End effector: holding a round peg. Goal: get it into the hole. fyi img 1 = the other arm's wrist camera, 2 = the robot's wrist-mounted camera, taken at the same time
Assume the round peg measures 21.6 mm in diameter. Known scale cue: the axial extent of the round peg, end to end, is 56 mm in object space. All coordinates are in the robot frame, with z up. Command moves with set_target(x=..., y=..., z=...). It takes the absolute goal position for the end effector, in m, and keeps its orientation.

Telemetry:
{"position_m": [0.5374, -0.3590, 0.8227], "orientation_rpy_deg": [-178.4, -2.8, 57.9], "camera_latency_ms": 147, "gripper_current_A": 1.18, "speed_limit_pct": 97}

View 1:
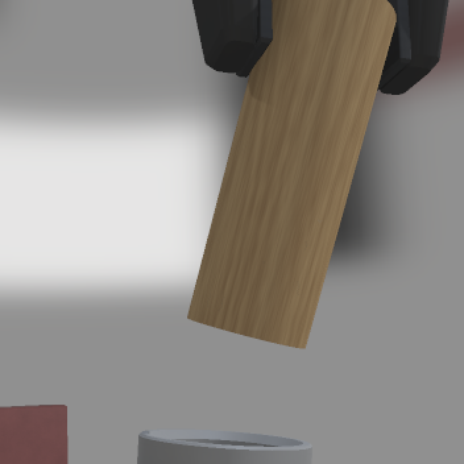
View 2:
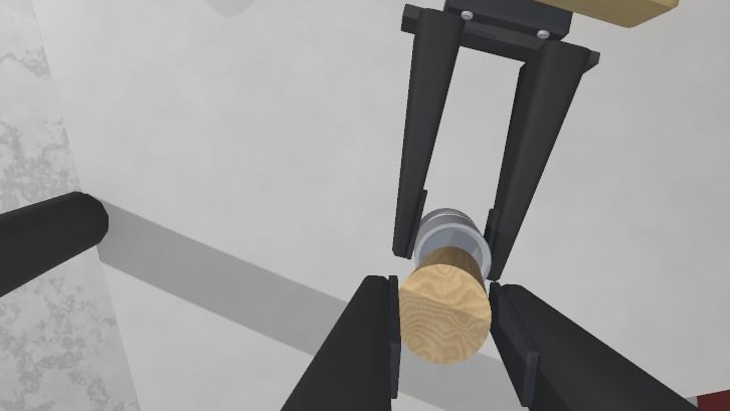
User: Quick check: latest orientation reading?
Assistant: [-178.4, -2.8, 57.9]
